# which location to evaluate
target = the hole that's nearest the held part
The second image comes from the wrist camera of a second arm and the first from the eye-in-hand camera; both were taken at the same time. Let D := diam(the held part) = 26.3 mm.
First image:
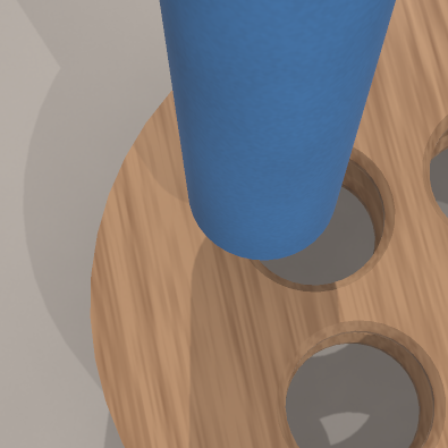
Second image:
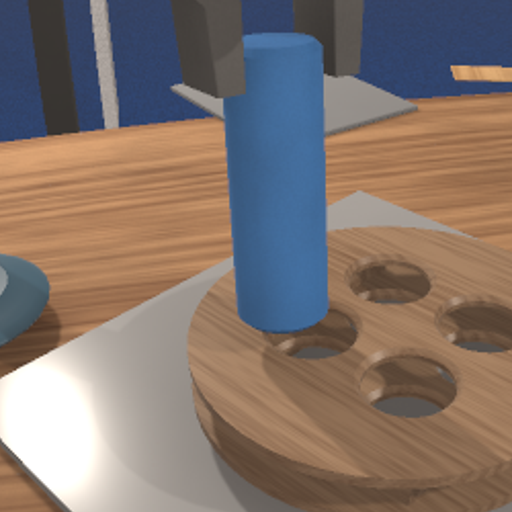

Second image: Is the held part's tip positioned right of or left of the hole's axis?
Left
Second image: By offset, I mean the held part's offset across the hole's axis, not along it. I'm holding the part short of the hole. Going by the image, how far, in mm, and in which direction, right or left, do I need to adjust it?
8.6 mm, right
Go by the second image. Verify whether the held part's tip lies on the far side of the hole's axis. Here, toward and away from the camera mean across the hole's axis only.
No
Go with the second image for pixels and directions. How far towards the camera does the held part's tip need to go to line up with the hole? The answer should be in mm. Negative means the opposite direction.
-4.4
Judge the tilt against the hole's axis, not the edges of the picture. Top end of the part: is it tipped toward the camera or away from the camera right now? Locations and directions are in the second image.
away
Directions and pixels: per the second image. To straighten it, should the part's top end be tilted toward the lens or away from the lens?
Toward the lens, 7 degrees.
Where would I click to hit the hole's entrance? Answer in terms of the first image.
[314, 213]
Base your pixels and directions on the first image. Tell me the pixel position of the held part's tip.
[262, 195]
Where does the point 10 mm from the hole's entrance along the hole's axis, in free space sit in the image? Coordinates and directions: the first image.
[316, 195]
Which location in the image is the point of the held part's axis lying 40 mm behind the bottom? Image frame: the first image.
[271, 63]
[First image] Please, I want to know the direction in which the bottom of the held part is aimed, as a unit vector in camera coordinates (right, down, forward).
[-0.02, 0.28, 0.96]
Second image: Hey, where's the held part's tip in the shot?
[283, 314]
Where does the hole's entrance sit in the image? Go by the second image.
[312, 327]
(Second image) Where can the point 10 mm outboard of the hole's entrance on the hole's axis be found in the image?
[312, 300]
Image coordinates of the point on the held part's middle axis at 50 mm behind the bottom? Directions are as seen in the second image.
[275, 149]
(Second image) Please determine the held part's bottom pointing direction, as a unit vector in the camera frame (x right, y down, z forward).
[0.03, 0.91, 0.42]
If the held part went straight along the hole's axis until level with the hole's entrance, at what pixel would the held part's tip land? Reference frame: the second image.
[284, 337]
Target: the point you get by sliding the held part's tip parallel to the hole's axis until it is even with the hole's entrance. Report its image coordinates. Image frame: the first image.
[263, 209]
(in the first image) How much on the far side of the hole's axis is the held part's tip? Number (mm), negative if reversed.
+0.4
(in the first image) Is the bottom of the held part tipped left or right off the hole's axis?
Left
